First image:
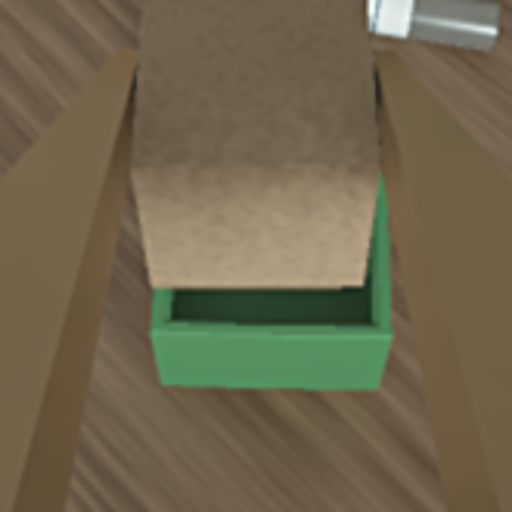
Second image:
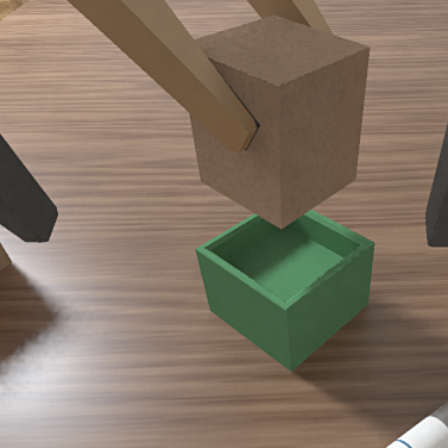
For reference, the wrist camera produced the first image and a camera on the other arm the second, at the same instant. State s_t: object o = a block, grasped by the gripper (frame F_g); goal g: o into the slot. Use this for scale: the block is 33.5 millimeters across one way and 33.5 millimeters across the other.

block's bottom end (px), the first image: [257, 197]
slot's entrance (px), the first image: [273, 229]
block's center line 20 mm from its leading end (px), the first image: [256, 133]
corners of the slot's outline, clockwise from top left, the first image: [181, 143], [368, 147], [373, 320], [169, 316]
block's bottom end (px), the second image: [279, 180]
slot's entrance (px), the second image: [285, 244]
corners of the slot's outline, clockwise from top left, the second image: [208, 247], [285, 201], [361, 242], [286, 298]
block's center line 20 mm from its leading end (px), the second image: [277, 117]
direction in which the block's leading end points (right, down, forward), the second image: [-0.04, 0.68, 0.74]
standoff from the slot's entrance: 0.0209 m
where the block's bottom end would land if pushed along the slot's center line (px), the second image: [283, 235]
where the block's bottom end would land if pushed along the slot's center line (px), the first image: [256, 249]
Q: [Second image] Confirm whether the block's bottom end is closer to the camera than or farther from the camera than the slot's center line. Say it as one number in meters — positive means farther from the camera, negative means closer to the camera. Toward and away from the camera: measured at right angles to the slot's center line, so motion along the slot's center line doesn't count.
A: 0.0049
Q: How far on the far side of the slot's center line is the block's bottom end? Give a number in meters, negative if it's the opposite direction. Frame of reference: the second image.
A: 0.0049
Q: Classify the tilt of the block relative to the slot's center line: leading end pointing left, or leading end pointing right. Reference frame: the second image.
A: left
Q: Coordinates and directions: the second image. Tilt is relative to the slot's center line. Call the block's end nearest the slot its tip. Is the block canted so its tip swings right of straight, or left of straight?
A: Left
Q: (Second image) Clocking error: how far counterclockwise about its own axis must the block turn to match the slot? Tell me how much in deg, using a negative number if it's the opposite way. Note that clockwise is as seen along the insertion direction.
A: -1
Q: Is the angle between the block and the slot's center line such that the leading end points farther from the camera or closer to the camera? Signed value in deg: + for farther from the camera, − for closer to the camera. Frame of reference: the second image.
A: 2
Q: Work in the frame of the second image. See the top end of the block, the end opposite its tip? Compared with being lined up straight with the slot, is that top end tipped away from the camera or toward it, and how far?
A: Toward the camera, 2 degrees.
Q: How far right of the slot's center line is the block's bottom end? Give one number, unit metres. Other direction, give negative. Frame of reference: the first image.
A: -0.0029
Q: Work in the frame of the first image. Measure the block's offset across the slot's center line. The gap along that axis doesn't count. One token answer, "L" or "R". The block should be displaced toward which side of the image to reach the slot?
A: R
